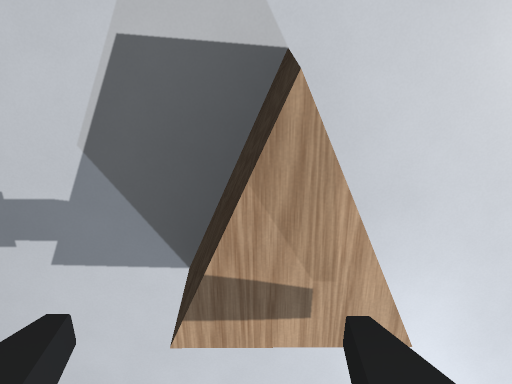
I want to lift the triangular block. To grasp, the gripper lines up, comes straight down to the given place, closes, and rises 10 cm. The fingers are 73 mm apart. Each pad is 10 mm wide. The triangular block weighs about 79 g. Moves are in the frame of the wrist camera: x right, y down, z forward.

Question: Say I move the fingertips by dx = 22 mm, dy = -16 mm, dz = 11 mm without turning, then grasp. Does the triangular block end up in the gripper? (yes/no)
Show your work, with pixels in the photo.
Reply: Open fingertips: [163, 261] and [410, 262]
Their height above the table: 36 mm
Way in: clear.
The fingers overlap it by 7 mm from their tips.
Width at the pads: 55 mm
Once gripped, the pads press on it about 25° from head-on.
Weight: about 79 g
Center of mass: [288, 234], 1 mm horizontally from the middle of where it's gripped
The pads can hold that.
Answer: yes

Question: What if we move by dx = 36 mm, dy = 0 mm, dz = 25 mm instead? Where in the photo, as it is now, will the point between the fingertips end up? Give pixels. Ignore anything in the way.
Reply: [326, 305]

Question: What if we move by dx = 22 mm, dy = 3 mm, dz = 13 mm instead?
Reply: [288, 323]
